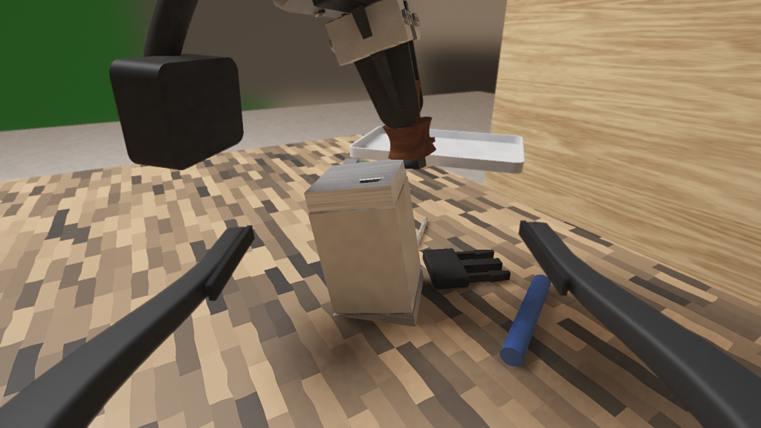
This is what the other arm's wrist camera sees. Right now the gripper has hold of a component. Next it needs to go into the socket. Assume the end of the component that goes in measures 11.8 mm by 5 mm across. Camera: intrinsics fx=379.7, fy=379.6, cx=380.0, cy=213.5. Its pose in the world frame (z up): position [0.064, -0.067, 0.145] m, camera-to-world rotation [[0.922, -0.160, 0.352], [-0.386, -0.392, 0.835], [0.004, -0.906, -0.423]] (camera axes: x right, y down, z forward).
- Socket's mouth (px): [370, 180]
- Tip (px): [414, 167]

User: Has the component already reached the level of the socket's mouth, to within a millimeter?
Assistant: Yes
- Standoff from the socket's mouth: 0.3 mm
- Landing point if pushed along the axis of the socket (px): [414, 168]
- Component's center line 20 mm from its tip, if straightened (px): [409, 129]

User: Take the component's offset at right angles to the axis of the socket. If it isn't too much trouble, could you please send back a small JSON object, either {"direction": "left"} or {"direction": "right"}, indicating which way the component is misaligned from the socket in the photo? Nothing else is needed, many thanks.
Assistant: {"direction": "right"}

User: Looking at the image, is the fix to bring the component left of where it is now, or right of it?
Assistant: The fix is to bring it left.

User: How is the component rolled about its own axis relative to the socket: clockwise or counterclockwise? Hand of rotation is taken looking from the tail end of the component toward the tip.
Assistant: Clockwise

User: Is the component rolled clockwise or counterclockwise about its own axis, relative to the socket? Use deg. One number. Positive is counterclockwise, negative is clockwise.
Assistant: -23.7

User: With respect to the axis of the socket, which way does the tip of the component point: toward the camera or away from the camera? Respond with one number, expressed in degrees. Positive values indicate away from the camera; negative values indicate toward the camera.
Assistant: +0.2

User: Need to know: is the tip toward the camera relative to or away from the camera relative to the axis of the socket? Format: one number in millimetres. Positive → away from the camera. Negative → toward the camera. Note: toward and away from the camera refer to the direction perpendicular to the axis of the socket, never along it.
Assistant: +8.6

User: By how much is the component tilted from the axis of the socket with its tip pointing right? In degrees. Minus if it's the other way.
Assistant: +1.4

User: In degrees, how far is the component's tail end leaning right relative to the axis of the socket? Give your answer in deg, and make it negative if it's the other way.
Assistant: -1.4

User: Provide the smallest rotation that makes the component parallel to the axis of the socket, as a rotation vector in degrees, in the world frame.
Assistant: [0, 1, 0]

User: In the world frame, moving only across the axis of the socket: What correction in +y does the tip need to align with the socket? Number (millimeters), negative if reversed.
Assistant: +0.4

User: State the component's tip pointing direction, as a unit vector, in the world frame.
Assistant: [0.17, -0.10, -0.98]

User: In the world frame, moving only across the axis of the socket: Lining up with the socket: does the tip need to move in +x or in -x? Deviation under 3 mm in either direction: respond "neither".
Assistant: -x

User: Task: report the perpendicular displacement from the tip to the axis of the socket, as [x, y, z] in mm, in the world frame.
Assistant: [-24.6, 0.4, -3.6]
